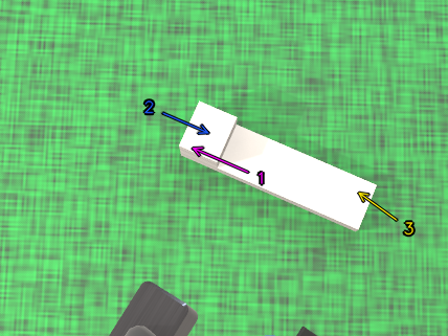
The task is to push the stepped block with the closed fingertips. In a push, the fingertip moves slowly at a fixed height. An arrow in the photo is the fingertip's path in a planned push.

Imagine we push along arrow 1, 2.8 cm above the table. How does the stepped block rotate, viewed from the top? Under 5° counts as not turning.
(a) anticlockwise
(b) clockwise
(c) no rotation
b
